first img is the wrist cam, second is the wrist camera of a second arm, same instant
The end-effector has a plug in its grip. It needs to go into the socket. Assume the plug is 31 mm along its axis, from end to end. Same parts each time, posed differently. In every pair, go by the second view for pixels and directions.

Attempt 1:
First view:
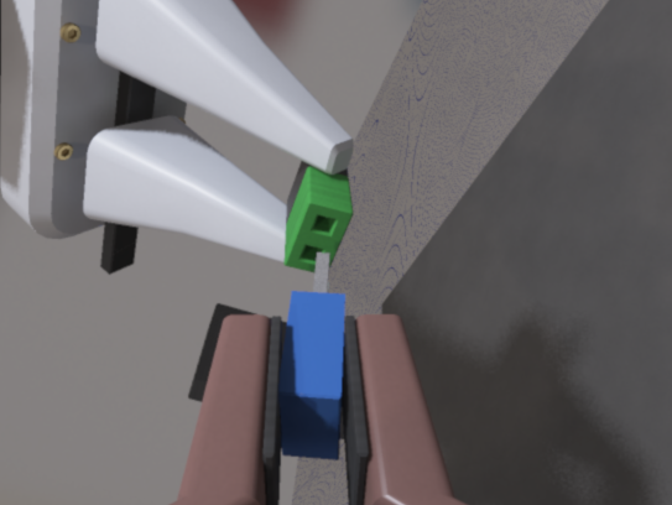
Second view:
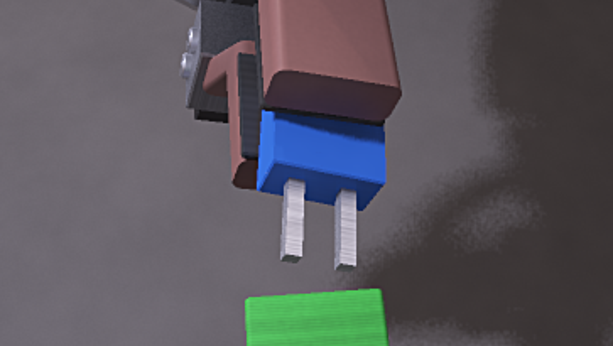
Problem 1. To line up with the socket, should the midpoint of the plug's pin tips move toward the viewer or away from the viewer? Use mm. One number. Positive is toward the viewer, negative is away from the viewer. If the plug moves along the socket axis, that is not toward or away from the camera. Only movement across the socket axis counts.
1.4
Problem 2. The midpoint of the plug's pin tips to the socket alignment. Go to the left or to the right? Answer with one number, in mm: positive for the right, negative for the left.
-1.3

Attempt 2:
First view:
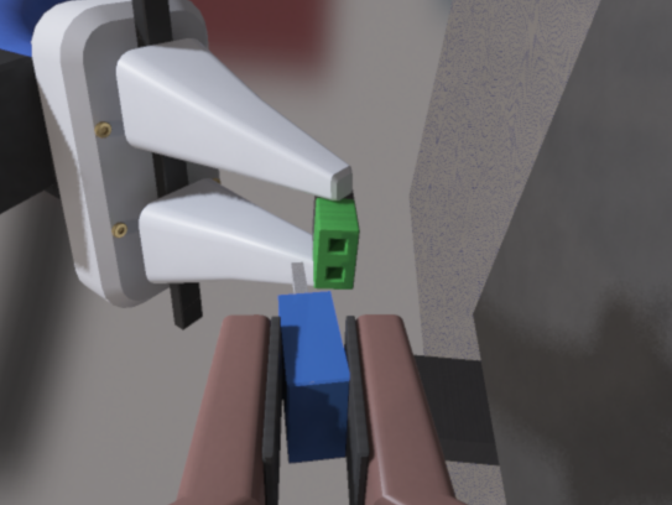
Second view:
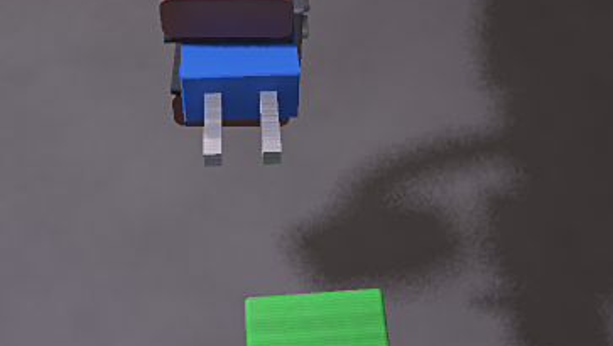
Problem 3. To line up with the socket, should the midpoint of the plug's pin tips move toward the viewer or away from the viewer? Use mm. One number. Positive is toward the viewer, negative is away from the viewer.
-9.5
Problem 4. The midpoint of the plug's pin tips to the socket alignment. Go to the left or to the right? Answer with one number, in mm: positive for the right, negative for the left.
8.0

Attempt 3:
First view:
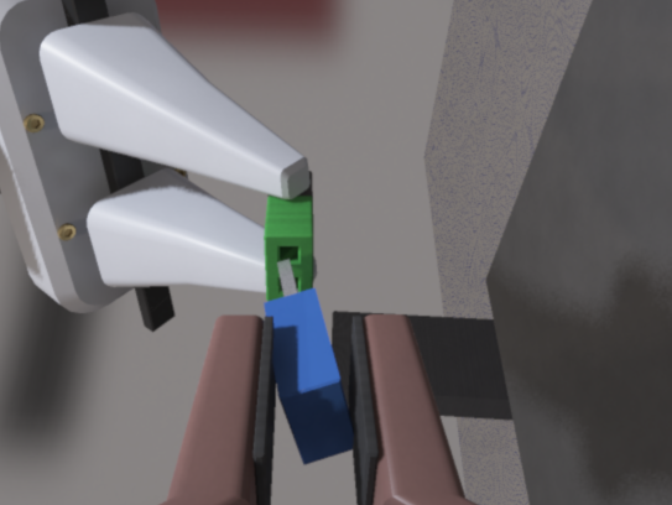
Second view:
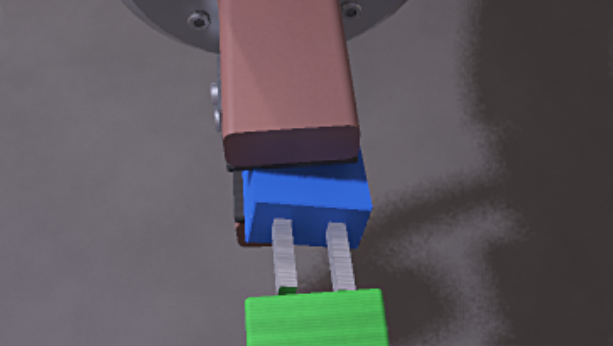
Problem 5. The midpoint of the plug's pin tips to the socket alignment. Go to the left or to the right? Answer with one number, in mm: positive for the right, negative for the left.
-0.6
